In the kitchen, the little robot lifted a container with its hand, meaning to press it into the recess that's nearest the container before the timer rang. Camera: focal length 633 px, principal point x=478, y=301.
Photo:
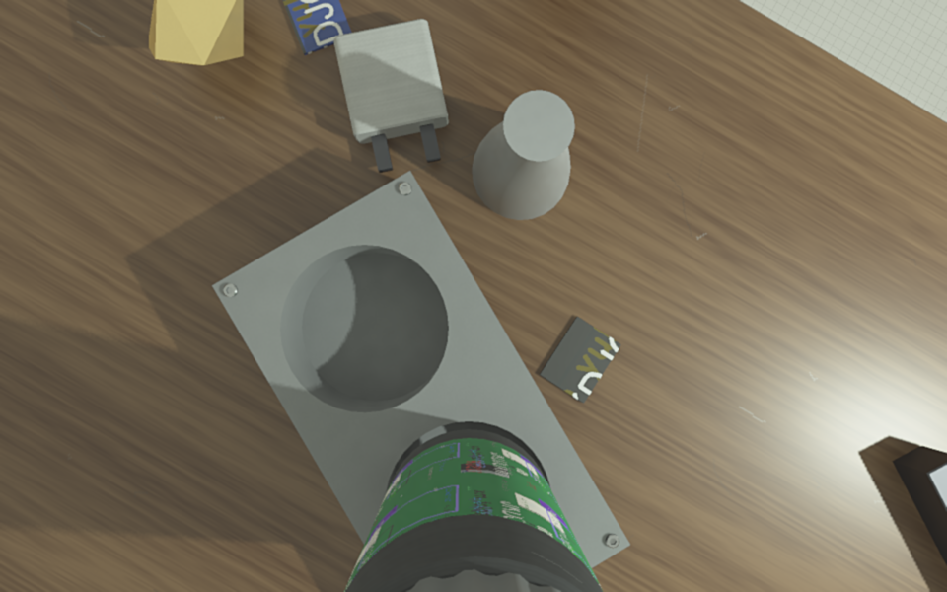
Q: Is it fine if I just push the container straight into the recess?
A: Yes. It's lined up and straight, so push it straight in.
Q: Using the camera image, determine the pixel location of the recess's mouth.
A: x=468, y=505
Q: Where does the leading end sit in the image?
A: x=468, y=512
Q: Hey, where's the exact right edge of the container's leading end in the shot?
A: x=546, y=509
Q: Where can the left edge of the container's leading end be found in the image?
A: x=390, y=514
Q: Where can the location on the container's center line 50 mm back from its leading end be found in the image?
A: x=470, y=562
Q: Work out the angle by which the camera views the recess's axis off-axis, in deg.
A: 17 deg
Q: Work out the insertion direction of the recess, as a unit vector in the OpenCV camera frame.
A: [-0.02, 0.02, 1.00]
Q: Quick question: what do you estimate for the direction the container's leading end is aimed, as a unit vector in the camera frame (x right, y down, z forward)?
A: [-0.03, 0.02, 1.00]
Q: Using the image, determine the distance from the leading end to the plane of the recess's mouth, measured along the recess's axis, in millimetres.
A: 8 mm
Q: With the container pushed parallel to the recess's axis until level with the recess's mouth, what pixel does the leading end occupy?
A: x=468, y=506
